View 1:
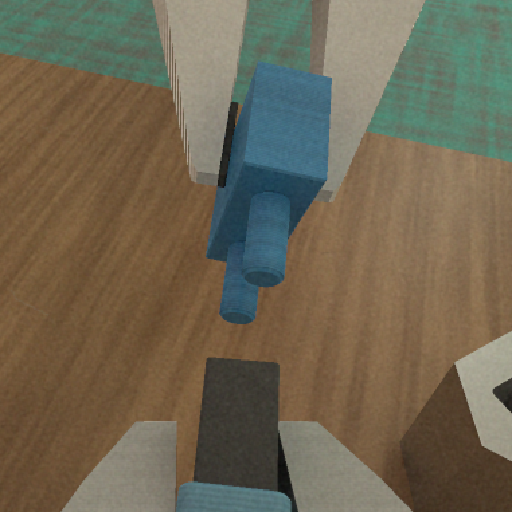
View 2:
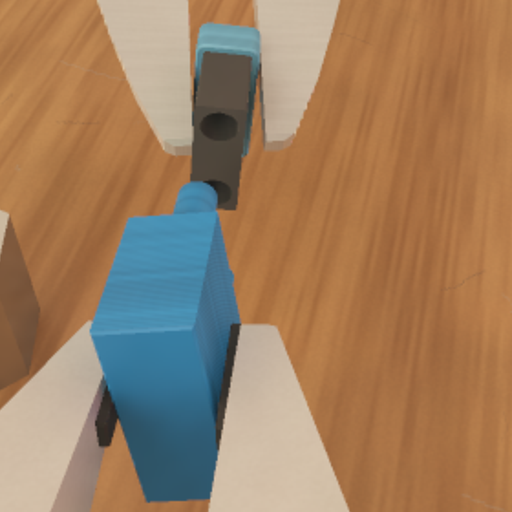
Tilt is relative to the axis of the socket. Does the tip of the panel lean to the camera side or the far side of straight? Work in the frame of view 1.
It leans to the far side, by 10°.
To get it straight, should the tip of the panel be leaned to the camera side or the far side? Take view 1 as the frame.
Lean it 10° to the camera side.
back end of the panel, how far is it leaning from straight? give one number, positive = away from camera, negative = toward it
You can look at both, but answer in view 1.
-10°
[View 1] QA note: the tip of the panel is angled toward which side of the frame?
Left
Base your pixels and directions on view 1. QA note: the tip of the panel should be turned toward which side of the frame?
Right
